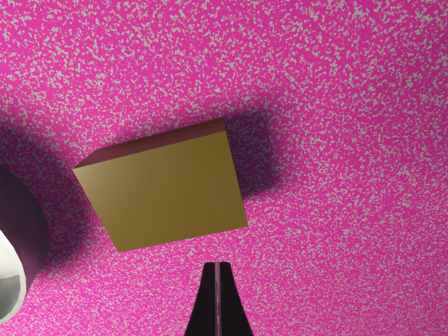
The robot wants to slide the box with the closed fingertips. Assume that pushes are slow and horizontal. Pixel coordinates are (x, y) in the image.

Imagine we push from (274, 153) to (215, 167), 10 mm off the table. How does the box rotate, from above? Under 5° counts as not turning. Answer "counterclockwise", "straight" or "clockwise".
straight
